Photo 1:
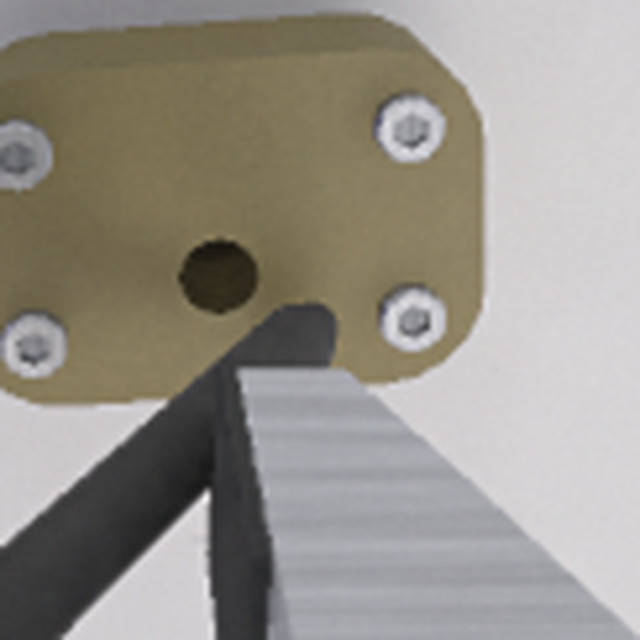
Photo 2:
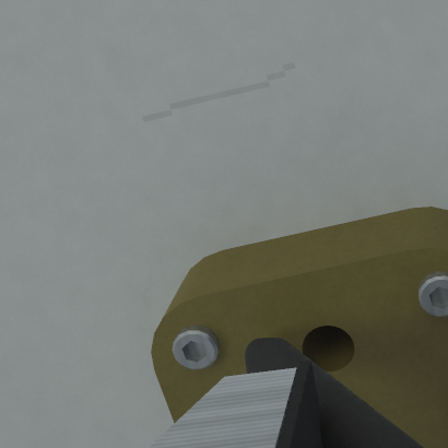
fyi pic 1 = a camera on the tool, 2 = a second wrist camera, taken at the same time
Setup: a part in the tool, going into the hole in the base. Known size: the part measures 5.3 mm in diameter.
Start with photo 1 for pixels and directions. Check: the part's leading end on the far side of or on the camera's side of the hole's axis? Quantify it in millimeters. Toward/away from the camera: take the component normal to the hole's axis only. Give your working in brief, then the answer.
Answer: Photo 1: leading end at (318, 322), hole at (219, 277)
Photo 2: leading end at (258, 351), hole at (328, 348)
Let g be the gap along the axis, d the offset away from photo 1's camera, and s the offset to the right in photo 1
s ≈ 5.8 mm
In photo 1 it looks 4.4 mm out along the axis: 0.41 g + 0.91 d - 0.07 s = 4.4
In photo 2 it looks 1.5 mm out along the axis: 0.51 g - 0.69 d + 0.51 s = 1.5
Solving: g = 2.7 mm, d = 4.1 mm
So: Far side, 4.1 mm
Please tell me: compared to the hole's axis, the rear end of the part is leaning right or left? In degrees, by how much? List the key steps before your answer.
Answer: Leading end at (318, 322)
30 mm back along its center line: (78, 547)
If it were straight, that would be at (411, 588)
The difference has a component of 314.4 px left
At about 19.77 px/mm, that's 314.4 / 19.77 = 15.9 mm
Its rear end leans asin(15.9 / 30) = 32° that way, so its leading end points right
So: Left, 32°
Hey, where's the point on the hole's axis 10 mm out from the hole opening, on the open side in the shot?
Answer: (232, 339)
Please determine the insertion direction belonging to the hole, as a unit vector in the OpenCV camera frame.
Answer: [-0.02, -0.25, 0.97]
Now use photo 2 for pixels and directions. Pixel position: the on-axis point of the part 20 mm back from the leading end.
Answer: (347, 427)
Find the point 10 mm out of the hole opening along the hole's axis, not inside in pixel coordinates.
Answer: (318, 401)
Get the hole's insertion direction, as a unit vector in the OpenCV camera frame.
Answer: [-0.03, -0.31, 0.95]
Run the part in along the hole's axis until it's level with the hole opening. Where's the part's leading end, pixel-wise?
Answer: (262, 339)
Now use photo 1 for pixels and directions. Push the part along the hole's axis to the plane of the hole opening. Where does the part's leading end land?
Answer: (312, 306)
